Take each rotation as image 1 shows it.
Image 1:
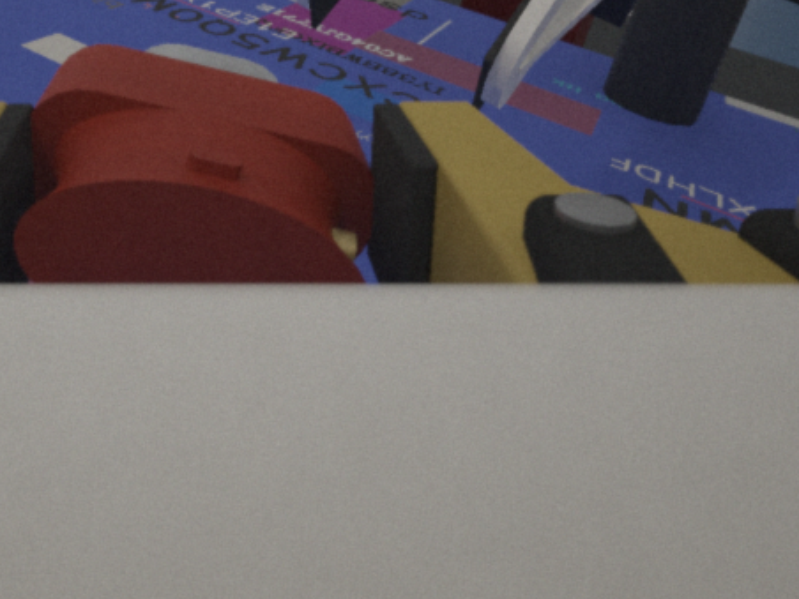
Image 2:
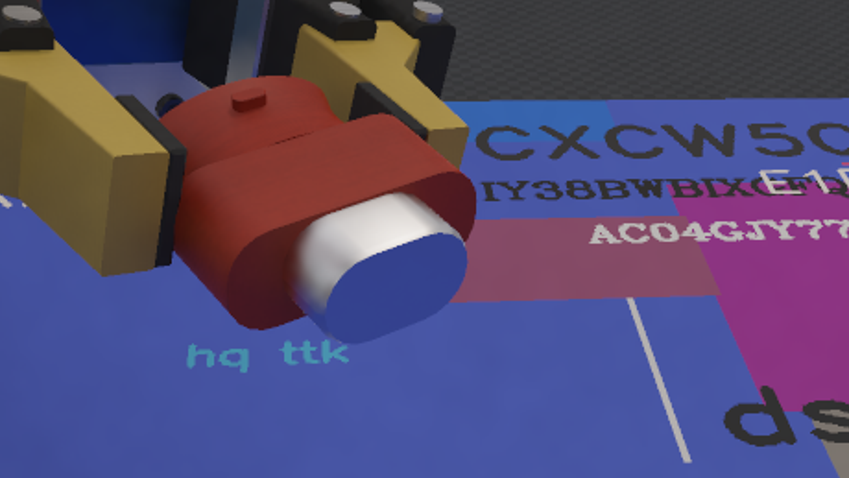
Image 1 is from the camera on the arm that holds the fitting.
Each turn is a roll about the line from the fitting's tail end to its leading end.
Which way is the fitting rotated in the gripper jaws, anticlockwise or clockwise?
clockwise
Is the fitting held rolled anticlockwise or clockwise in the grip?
clockwise
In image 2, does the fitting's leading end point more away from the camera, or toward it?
toward
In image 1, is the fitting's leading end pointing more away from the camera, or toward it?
away
